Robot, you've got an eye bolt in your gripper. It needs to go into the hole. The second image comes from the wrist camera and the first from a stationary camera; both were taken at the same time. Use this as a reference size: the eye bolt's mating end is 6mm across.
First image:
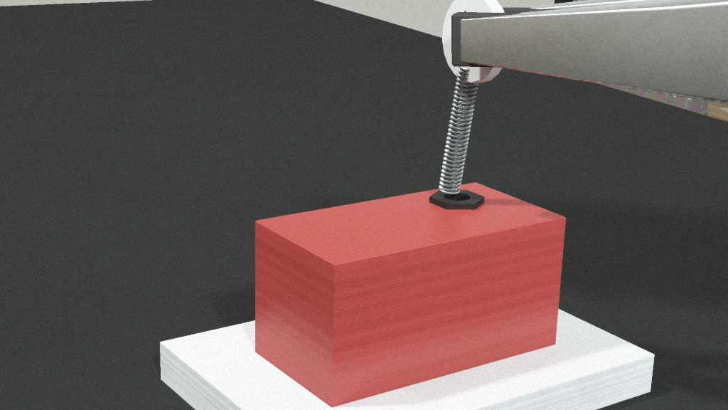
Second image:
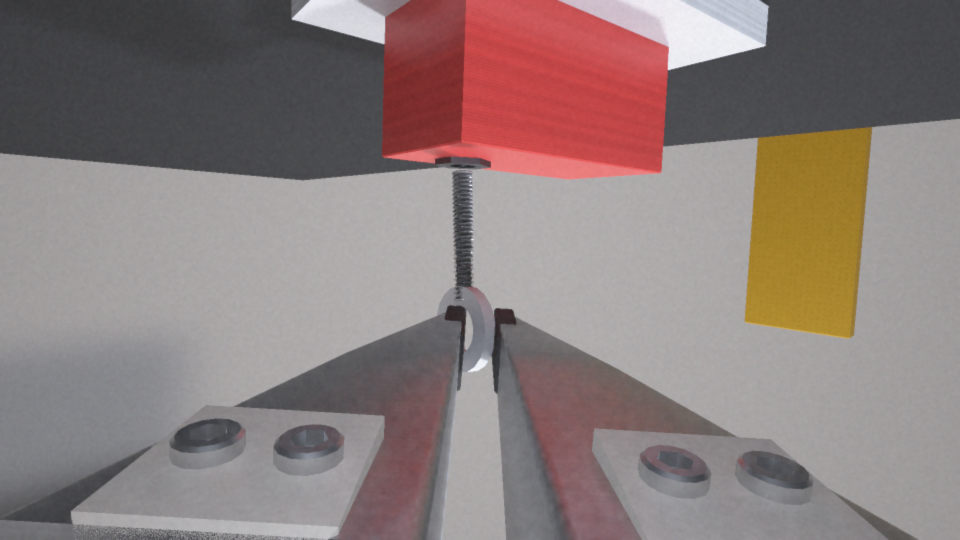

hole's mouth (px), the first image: (457, 196)
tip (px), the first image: (449, 190)
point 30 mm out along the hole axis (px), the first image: (463, 86)
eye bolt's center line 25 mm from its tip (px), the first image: (463, 101)
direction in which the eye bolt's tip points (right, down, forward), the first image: [-0.13, 0.92, 0.38]
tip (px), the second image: (462, 172)
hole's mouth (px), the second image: (463, 166)
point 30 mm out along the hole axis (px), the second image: (459, 278)
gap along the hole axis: 1 mm
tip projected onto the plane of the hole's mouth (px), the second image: (462, 167)
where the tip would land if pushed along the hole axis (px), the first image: (448, 195)
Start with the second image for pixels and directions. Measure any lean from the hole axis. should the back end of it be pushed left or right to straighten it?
left
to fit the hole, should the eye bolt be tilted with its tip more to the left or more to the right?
right
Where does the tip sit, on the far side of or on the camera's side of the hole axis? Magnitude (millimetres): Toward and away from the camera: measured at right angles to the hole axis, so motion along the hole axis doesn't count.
2 mm to the far side
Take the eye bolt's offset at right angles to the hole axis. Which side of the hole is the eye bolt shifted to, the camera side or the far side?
The far side, 2 mm.
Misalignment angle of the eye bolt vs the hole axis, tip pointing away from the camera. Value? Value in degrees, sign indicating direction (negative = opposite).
7
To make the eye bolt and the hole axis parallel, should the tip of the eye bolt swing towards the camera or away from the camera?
towards
